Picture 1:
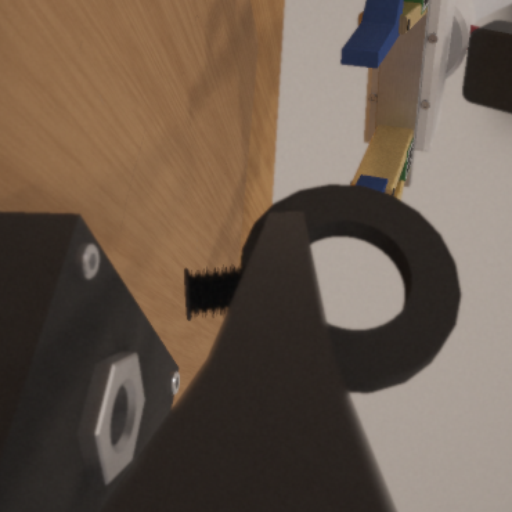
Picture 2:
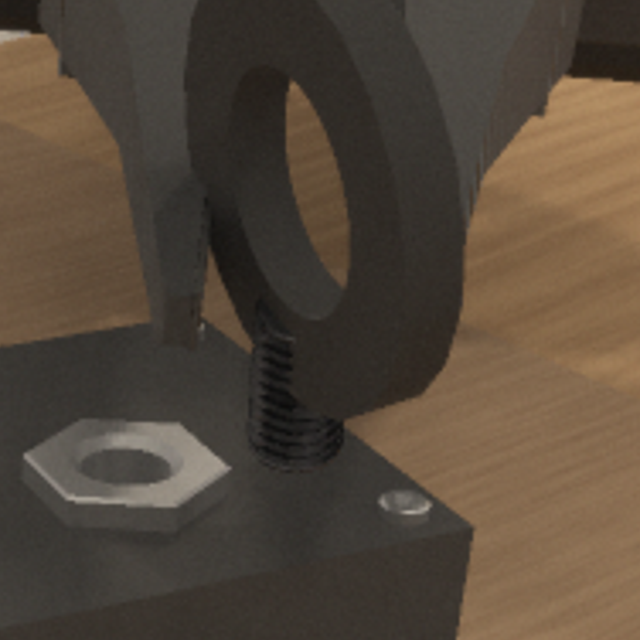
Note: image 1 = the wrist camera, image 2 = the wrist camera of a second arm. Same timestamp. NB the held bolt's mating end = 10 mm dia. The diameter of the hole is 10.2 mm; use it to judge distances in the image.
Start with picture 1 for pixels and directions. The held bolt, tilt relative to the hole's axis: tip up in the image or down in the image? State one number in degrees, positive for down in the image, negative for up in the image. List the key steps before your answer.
Tip at (185, 294)
50 mm back along its center line: (441, 271)
If it were straight, that would be at (462, 305)
The difference has a component of 40.8 px up in the image
At about 5.35 px/mm, that's 40.8 / 5.35 = 7.6 mm
Its back end leans asin(7.6 / 50) = 9° that way, so its tip points down in the image
Final answer: 9
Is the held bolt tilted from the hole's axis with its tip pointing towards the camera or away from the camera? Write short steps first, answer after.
If it were straight, the held bolt would be seen about 75° from end-on
It's seen about 89° from end-on
Its back end leans 89 - 75 = 14° away from the camera, so its tip points towards the camera
Final answer: towards
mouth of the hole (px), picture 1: (124, 415)
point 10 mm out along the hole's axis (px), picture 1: (179, 418)
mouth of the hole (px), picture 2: (126, 459)
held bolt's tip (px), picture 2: (294, 442)
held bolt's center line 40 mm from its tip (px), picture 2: (323, 99)
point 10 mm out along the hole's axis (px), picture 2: (131, 374)
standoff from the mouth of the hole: 9.4 mm
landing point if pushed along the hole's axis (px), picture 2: (285, 524)
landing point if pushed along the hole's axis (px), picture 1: (135, 292)
